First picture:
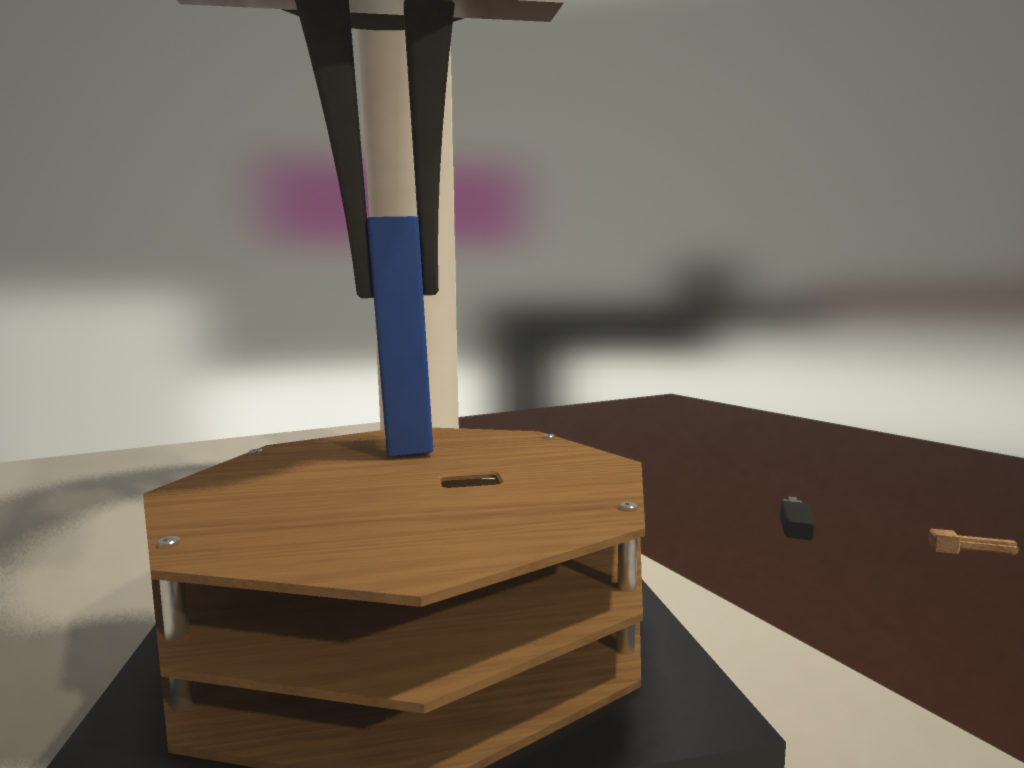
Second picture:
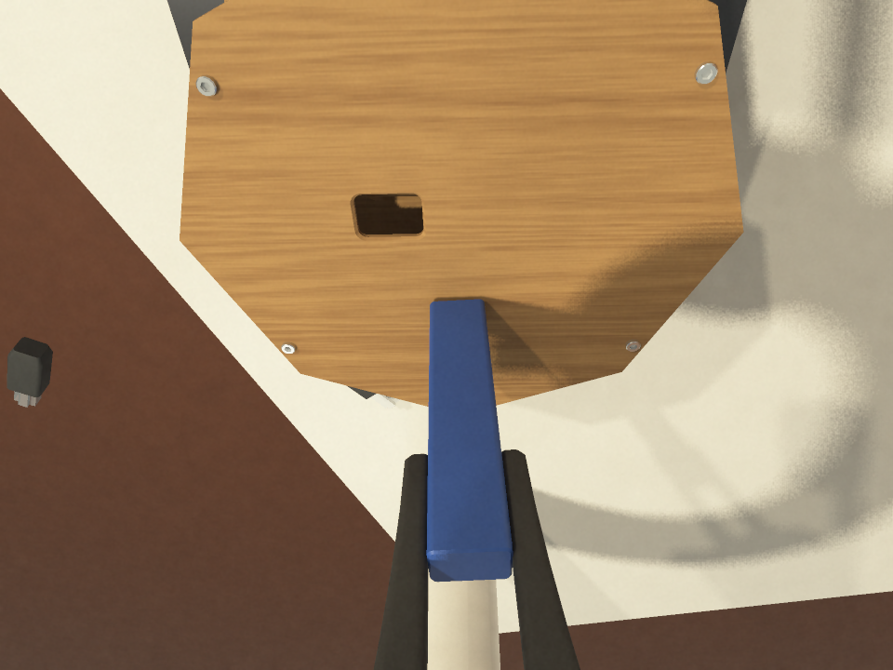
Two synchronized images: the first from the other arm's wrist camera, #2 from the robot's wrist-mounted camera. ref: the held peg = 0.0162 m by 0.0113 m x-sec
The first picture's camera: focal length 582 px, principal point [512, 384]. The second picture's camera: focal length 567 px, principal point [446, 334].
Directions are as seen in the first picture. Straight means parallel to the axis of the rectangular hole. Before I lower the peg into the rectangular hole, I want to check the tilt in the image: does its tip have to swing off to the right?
No
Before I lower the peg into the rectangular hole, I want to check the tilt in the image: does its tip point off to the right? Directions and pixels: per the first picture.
Yes
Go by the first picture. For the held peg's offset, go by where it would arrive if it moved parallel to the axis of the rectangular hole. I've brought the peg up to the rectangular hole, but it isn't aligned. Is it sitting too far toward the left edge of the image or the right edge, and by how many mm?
The left edge, 19.5 mm
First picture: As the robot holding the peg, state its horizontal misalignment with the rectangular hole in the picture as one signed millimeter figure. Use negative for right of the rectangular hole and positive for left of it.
+19.5 mm
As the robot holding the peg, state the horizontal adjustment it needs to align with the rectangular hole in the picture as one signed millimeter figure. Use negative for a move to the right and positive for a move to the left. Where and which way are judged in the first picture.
-19.5 mm
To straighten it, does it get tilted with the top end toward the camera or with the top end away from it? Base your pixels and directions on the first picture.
Top away
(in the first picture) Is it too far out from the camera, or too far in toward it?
Too far out from the camera, 31.6 mm.
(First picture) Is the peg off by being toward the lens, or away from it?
Away from the lens, 31.6 mm.
